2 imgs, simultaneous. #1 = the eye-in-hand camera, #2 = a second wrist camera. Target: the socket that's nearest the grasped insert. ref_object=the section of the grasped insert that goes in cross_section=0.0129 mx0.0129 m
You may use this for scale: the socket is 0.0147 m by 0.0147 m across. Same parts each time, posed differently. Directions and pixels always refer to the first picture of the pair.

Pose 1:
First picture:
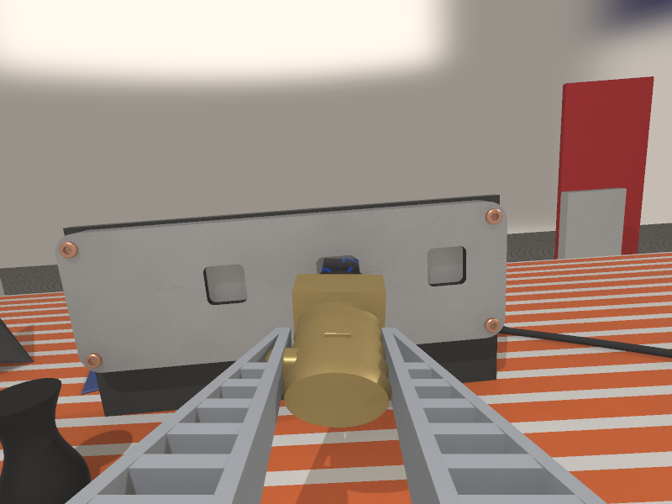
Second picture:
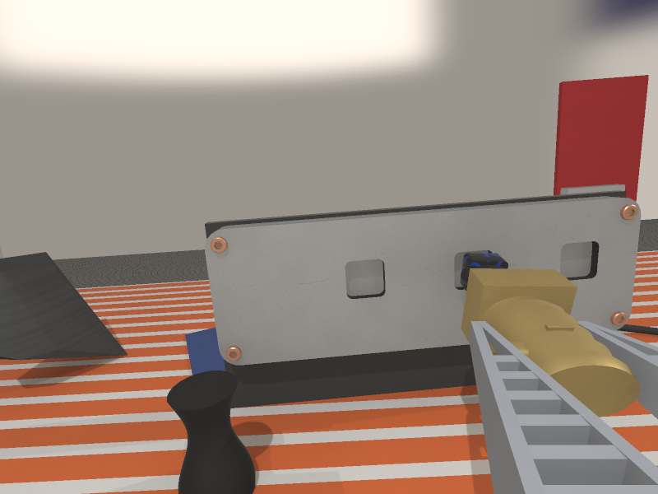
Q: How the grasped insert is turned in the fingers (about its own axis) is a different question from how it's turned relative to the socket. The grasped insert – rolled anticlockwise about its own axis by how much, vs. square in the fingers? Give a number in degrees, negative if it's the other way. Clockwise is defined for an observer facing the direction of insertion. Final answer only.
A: 0
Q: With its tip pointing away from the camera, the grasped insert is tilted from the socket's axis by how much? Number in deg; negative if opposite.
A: -8
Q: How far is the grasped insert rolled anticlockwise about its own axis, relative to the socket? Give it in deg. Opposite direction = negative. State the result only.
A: -4
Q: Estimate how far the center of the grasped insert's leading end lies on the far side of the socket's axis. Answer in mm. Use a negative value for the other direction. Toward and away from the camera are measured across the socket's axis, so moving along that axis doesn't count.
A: -0.7
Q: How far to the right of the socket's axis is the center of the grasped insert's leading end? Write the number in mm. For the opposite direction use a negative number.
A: 1.4
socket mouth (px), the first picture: [337, 275]

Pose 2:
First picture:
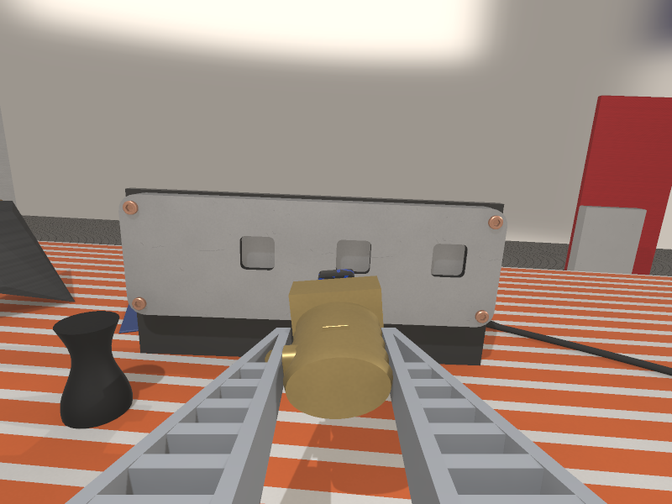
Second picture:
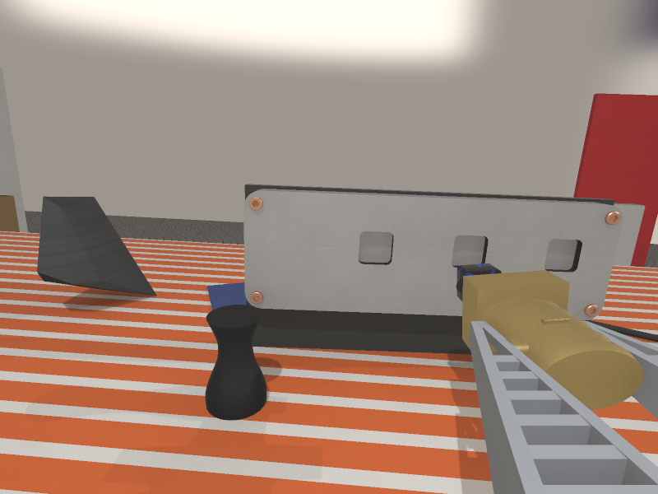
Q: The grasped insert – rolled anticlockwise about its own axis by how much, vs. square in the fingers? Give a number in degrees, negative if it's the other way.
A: 4
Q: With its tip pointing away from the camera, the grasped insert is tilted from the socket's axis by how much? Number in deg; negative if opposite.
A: 0
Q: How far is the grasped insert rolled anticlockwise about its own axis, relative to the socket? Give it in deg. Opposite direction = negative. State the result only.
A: 7
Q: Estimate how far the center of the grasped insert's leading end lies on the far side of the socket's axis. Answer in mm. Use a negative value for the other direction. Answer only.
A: 4.1
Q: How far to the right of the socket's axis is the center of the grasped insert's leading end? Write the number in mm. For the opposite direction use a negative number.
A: -7.4
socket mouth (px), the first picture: [353, 257]

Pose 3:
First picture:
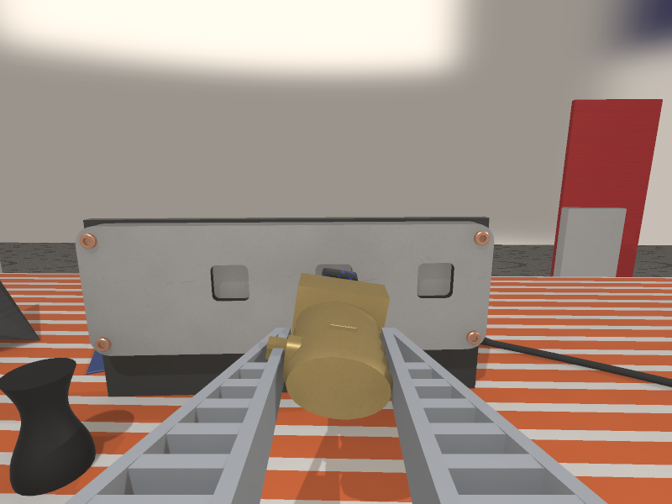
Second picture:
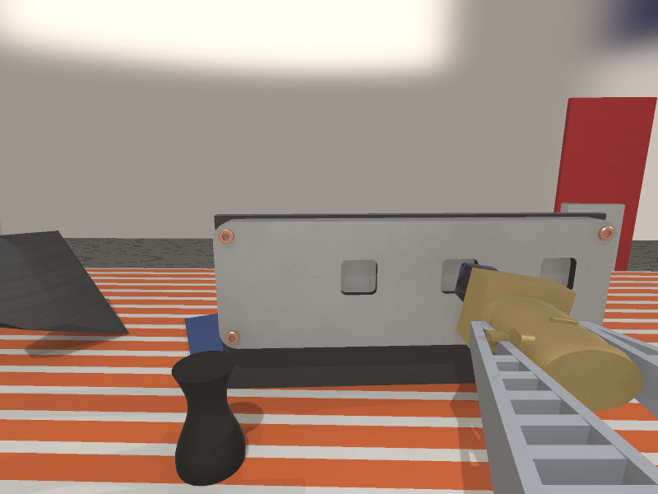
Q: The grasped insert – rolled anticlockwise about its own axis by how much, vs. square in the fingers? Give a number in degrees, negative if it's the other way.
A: -9
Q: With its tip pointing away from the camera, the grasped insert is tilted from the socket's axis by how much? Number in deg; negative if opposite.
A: -2
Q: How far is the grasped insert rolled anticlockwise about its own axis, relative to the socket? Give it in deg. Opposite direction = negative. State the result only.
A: -9
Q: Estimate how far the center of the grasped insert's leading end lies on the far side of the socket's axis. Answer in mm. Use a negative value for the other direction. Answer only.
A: -1.8
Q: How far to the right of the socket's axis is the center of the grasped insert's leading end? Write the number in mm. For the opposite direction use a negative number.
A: 1.2
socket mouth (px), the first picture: [333, 282]

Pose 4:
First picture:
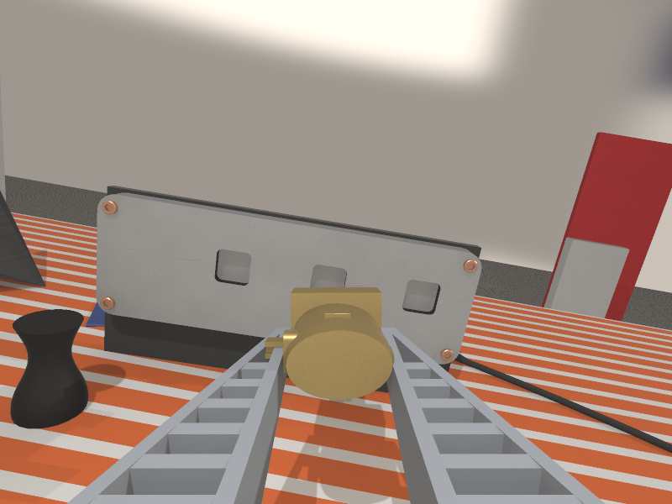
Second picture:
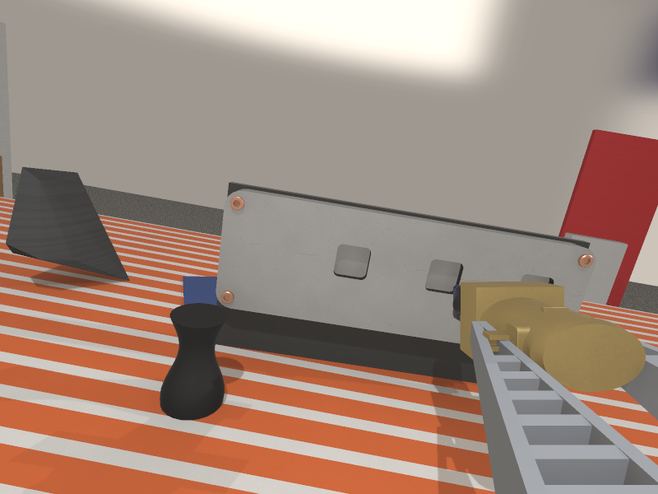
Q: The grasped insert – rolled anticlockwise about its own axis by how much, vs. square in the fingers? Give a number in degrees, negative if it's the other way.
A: 0
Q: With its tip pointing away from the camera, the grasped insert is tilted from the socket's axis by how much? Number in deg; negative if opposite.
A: 12
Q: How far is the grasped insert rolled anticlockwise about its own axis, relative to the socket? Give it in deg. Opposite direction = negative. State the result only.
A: 9
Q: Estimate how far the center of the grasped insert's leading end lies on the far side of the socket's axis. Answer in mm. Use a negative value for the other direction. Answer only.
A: 1.9
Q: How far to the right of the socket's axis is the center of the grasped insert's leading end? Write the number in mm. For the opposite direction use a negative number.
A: 2.8
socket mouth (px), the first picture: [328, 282]
